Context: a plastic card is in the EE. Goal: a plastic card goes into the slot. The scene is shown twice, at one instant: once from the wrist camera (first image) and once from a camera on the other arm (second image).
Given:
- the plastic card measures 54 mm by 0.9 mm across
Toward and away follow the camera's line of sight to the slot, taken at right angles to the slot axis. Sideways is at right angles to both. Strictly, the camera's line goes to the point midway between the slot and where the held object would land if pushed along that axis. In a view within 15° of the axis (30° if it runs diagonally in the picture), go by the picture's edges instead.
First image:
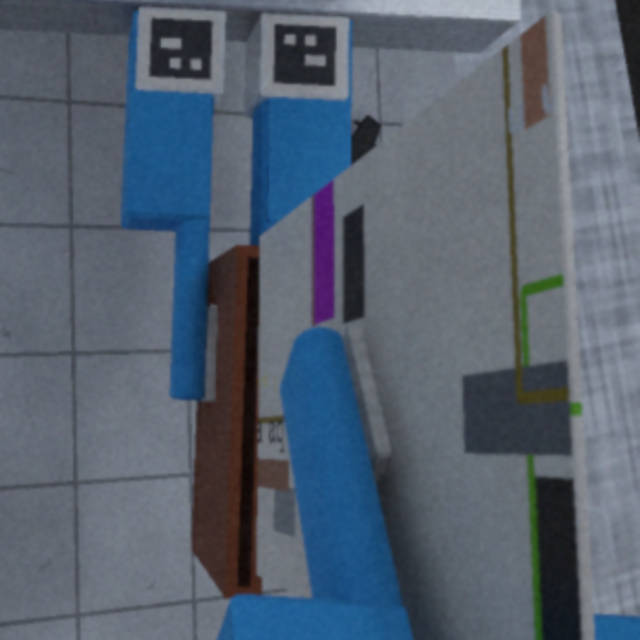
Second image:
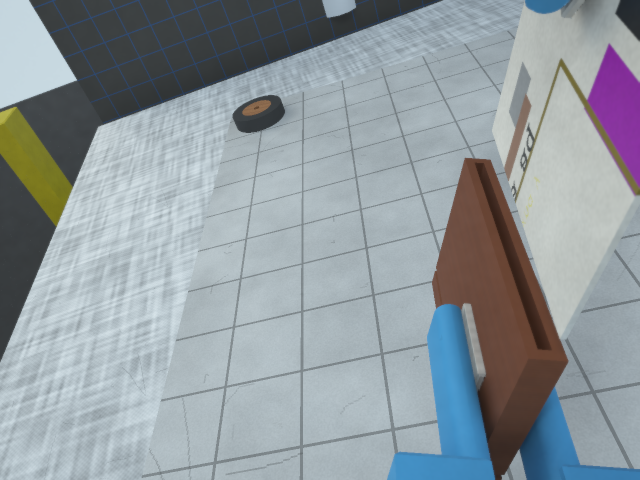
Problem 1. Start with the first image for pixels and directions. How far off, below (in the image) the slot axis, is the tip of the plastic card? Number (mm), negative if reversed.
-3.5
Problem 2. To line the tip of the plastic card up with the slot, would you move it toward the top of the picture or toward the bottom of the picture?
Down
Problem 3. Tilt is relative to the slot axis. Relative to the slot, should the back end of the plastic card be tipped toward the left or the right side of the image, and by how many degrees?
Toward the left side, 4 degrees
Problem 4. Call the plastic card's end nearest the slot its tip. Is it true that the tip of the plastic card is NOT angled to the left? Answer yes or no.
no
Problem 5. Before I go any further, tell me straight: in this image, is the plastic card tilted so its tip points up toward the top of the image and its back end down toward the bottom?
No
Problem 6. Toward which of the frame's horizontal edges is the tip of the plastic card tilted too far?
Toward the bottom edge
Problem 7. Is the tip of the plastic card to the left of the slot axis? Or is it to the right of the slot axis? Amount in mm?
0.4 mm right
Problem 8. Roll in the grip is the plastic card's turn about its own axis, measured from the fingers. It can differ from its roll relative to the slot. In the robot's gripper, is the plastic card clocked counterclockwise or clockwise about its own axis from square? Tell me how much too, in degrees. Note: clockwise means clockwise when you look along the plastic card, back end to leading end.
0°
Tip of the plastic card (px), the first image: [260, 400]
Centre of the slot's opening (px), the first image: [249, 419]
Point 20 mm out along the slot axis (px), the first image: [275, 427]
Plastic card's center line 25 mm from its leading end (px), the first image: [310, 392]
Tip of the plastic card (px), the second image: [521, 214]
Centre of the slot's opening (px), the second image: [505, 237]
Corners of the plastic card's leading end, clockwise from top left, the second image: [492, 134], [497, 135], [563, 332], [556, 332]
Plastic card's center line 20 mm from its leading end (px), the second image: [554, 117]
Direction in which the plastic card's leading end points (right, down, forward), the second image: [0.01, 0.71, 0.70]
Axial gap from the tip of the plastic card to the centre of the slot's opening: 8.1 mm
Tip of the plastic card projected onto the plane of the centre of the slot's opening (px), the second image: [508, 248]
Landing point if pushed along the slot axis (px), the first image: [250, 398]
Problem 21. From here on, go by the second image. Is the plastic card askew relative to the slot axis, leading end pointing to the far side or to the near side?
Far side
